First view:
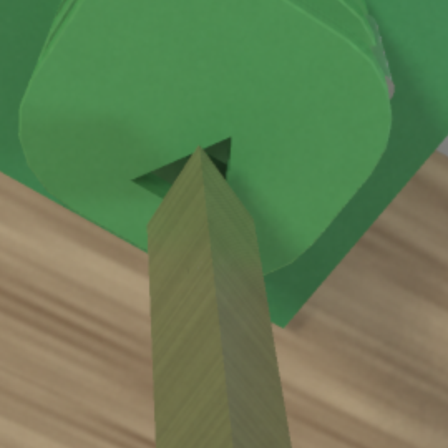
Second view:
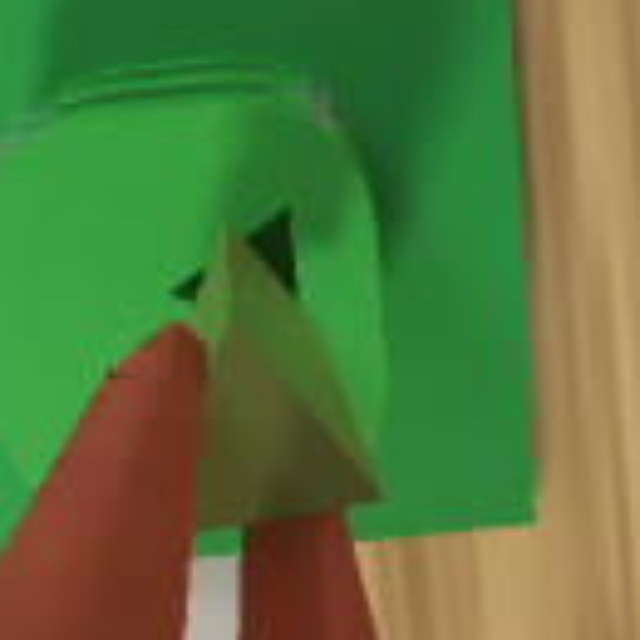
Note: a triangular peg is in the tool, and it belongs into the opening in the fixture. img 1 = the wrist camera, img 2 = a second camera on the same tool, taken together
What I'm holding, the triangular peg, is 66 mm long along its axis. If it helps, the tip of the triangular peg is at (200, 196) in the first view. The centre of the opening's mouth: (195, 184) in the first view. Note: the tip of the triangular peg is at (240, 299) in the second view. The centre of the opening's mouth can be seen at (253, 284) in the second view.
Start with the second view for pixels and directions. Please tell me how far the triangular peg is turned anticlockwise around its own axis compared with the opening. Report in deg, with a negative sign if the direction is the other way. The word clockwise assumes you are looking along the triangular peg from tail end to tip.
34
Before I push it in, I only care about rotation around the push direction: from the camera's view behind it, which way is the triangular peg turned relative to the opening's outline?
Counterclockwise
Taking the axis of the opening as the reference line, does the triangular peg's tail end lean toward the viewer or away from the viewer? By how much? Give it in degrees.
Toward, 8°
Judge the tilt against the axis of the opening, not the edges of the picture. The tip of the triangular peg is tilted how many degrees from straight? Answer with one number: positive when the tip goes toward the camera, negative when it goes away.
-8°
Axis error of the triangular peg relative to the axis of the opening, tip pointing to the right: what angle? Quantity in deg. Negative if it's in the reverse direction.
-1
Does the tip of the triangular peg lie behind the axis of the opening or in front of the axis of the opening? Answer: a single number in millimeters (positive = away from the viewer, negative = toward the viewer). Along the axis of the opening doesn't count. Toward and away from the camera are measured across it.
0.1
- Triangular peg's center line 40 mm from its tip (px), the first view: (222, 407)
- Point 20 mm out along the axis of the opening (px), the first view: (189, 260)
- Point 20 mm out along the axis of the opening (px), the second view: (255, 340)
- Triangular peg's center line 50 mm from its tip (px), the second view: (249, 399)
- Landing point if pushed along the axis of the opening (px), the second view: (240, 285)
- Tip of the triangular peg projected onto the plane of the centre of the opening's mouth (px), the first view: (201, 177)
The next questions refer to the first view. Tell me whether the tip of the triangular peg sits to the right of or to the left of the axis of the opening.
Right
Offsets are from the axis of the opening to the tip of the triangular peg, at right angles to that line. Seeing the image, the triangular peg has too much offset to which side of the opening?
The right
